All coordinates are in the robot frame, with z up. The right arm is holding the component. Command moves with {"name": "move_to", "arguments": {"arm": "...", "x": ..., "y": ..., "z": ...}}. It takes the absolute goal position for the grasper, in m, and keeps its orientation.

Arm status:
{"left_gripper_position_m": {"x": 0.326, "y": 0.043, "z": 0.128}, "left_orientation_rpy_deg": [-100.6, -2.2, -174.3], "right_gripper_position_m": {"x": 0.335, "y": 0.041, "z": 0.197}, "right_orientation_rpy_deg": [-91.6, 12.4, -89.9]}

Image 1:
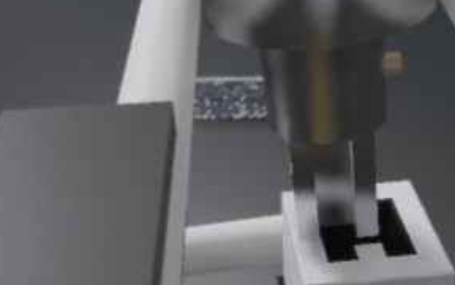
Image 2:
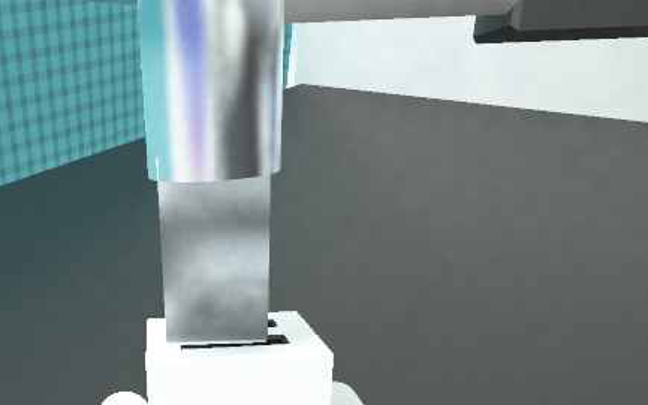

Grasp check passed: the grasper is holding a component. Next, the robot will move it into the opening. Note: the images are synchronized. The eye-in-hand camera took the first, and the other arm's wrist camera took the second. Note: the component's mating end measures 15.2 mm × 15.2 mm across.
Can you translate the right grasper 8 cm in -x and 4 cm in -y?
{"name": "move_to", "arguments": {"arm": "right", "x": 0.255, "y": 0.001, "z": 0.197}}

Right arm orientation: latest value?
[-91.6, 12.4, -89.9]
